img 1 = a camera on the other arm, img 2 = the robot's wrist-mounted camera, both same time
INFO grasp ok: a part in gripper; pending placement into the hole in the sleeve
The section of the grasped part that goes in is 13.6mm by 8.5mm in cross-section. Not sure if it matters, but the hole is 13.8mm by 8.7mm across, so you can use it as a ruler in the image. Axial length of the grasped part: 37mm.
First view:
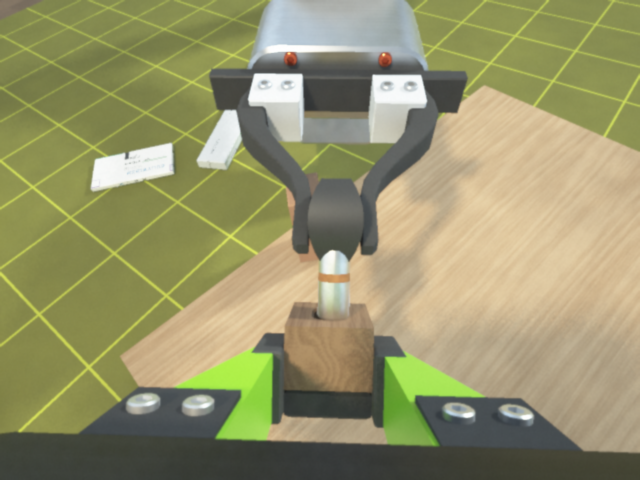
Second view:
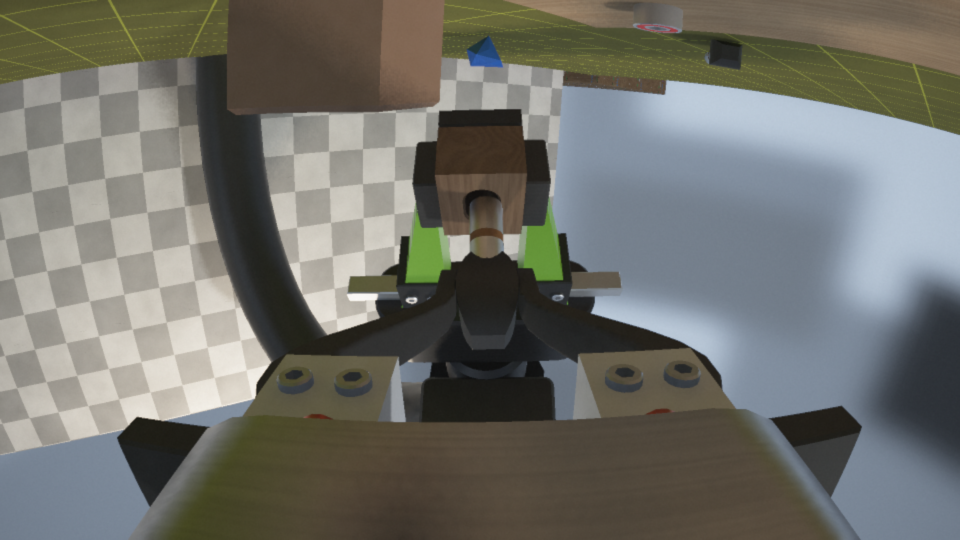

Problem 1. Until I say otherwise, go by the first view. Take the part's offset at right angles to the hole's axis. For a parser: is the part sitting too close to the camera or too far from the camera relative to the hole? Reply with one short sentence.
It is too close to the camera.

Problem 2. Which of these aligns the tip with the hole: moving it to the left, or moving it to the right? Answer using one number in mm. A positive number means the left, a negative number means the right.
1.0

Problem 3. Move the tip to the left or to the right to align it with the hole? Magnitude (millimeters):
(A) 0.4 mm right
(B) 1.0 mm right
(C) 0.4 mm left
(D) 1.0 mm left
D

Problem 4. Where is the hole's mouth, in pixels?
(329, 313)

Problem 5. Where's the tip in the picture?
(333, 314)

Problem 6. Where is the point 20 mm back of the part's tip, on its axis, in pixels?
(334, 242)

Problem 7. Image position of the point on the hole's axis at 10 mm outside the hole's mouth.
(330, 278)

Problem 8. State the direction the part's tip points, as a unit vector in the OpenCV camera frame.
[-0.02, 1.00, 0.08]

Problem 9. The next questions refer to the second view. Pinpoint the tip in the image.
(485, 210)

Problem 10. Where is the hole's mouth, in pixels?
(481, 207)

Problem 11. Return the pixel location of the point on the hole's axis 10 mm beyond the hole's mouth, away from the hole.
(482, 239)

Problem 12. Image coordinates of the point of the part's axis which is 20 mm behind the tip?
(487, 277)

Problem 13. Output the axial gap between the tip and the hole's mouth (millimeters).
0.1

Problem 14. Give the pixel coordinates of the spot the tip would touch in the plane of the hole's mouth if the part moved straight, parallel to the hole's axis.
(485, 210)

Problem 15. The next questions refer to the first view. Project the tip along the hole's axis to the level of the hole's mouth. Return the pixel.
(333, 314)
